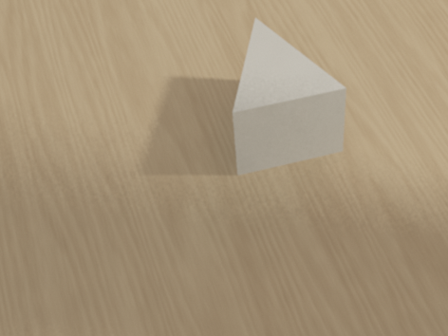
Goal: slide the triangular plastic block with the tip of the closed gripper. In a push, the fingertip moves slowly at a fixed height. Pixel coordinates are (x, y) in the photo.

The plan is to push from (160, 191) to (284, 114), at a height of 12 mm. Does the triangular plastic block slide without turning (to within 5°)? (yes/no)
no
